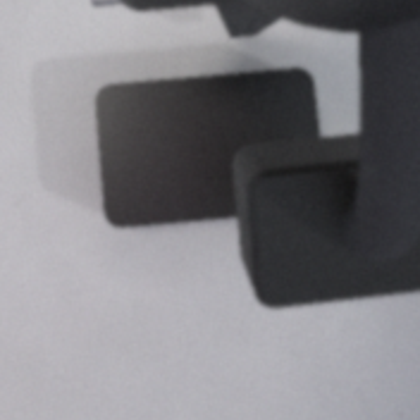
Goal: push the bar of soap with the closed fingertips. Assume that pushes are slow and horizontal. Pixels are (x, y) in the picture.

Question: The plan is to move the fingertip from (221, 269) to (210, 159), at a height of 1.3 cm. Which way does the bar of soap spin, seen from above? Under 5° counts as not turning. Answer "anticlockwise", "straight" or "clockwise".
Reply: straight
